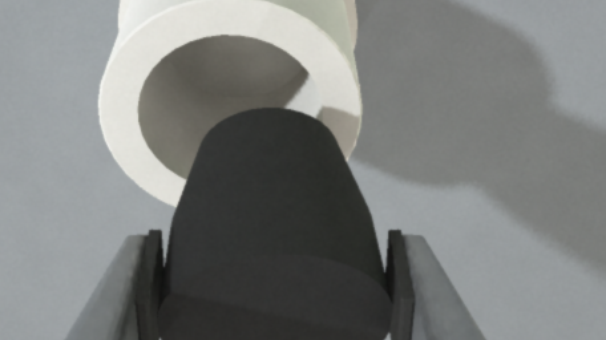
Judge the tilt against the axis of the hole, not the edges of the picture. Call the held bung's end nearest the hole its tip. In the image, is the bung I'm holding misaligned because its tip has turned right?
No
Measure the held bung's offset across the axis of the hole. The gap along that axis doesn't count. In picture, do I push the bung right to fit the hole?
No
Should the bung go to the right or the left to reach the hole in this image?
The left
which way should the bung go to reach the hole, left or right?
left
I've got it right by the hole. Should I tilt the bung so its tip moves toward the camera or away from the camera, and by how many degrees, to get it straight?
Tip away from the camera, 12°
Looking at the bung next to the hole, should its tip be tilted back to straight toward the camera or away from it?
Its tip should be tilted back away from the camera.
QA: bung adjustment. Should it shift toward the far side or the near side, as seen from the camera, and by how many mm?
Near side, 5 mm
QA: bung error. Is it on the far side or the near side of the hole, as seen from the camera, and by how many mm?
Far side, 5 mm
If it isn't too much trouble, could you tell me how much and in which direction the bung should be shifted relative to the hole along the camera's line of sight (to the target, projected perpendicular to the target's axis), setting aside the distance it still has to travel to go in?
5 mm toward the camera
